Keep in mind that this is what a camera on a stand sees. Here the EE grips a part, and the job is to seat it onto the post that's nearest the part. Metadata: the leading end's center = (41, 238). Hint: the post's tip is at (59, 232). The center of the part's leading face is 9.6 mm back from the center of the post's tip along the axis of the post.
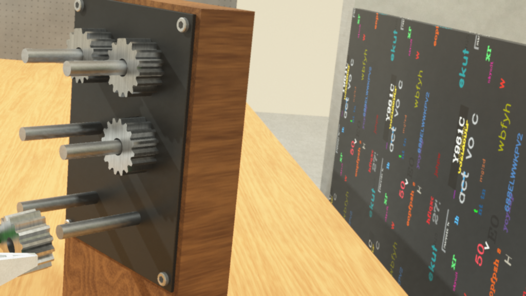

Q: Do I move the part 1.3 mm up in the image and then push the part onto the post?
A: Not yet. Swing the part's back end 4 degrees up in the image and 6 degrees closer to the camera, pivoting on its leading end. Then make that move, and guide it straight on.

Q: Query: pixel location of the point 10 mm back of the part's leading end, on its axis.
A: (20, 243)

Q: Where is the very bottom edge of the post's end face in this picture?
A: (60, 239)

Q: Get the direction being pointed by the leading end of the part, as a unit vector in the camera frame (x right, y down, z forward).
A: [0.76, -0.18, 0.62]

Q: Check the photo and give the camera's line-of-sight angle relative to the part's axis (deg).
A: 69 degrees

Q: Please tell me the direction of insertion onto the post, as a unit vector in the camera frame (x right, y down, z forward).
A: [0.71, -0.08, 0.70]

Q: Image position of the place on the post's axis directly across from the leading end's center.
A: (40, 235)

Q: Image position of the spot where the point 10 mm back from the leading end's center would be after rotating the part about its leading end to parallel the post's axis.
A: (20, 242)

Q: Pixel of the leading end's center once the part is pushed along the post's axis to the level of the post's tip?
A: (59, 234)
